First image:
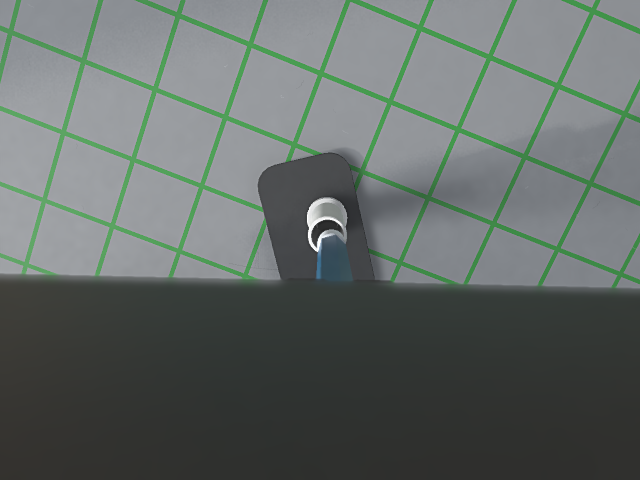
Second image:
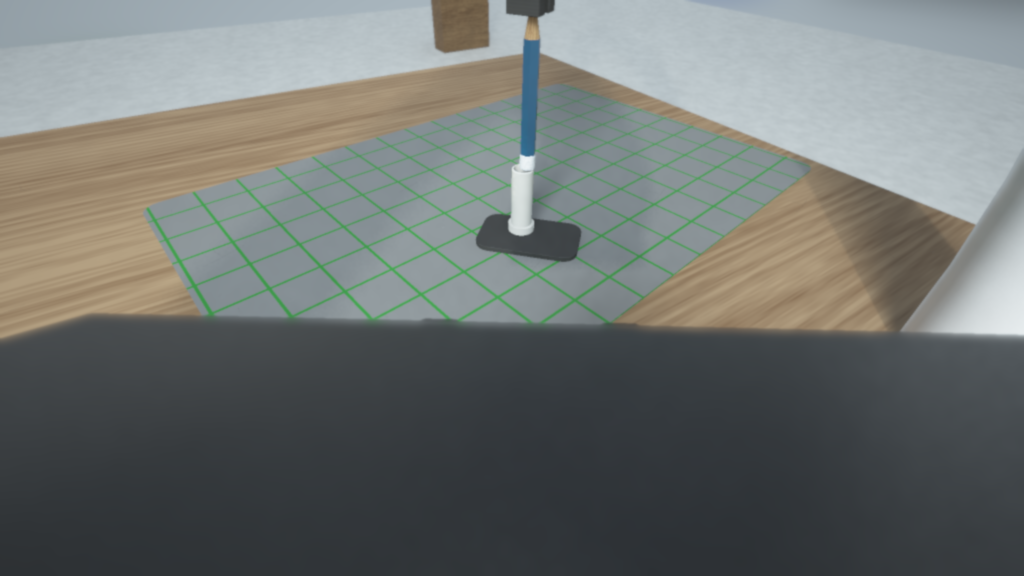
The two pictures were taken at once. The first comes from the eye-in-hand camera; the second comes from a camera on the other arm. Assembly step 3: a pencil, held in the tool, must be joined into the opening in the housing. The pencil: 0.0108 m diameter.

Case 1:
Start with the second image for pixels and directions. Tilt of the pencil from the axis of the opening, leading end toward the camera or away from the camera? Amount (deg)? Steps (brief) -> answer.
Leading end at (527, 168)
50 mm back along its center line: (530, 94)
If it were straight, that would be at (530, 94)
The difference has a component of 0.0 px away from the camera
At about 0.53 px/mm, that's 0.0 / 0.53 = 0.0 mm
Its rear end leans asin(0.0 / 50) = 0° that way
=> 0 degrees
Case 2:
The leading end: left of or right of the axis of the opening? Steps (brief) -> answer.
Leading end at (527, 168), opening at (522, 168)
Gap along the axis ≈ 0.1 mm
Pushed straight in, it lands at (527, 168)
Its miss has a component of 4.3 px right
Scale that way ≈ 1.43 px/mm
Offset = 4.3 / 1.43 = 3.0 mm
=> Right
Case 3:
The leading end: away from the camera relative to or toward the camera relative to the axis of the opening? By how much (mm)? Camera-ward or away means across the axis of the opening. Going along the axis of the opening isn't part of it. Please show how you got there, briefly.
Leading end at (527, 168), opening at (522, 168)
Gap along the axis ≈ 0.1 mm
Pushed straight in, it lands at (527, 168)
Its miss has a component of 0.2 px away from the camera
Scale that way ≈ 0.65 px/mm
Offset = 0.2 / 0.65 = 0.3 mm
=> 0.3 mm away
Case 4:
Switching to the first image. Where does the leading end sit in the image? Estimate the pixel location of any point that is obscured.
(331, 242)
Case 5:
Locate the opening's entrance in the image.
(327, 235)
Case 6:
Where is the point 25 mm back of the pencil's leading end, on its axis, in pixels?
(332, 257)
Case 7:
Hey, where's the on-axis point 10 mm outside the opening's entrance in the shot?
(327, 240)
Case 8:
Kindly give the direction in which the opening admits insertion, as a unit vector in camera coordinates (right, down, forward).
[0.01, -0.20, 0.98]
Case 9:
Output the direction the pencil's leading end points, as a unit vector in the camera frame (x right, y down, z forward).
[0.01, -0.20, 0.98]
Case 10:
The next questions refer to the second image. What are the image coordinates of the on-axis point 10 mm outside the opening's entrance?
(523, 155)
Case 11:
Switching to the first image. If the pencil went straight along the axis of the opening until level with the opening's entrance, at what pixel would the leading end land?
(331, 242)
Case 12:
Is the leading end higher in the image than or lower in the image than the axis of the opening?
Lower
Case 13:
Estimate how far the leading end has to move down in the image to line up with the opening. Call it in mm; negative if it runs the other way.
-2.6
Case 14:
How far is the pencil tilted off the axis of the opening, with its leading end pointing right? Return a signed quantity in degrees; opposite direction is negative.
0
